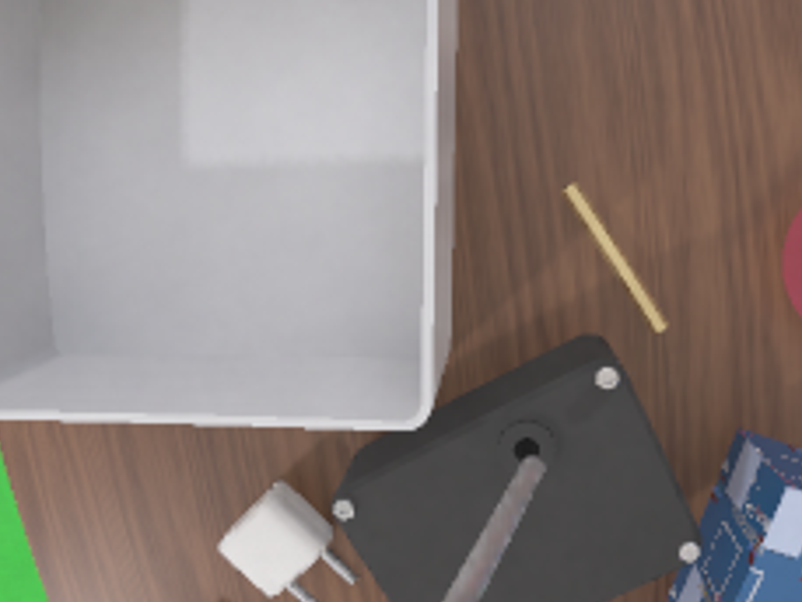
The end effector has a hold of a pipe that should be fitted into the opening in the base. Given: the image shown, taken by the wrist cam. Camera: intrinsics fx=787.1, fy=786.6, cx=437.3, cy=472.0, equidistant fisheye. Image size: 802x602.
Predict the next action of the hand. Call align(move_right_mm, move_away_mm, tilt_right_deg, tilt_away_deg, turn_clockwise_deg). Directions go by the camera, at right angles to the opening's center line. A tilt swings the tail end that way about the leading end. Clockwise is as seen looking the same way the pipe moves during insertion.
align(-1.3, -1.1, 15, -4, 0)
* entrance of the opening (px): [526, 450]
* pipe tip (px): [532, 467]
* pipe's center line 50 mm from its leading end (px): [479, 567]

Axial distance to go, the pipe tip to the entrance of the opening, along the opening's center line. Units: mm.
Hard to tell from this far: about 0 to 16 mm. A closer look would help.
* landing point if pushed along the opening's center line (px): [531, 453]
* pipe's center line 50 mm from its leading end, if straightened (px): [540, 551]
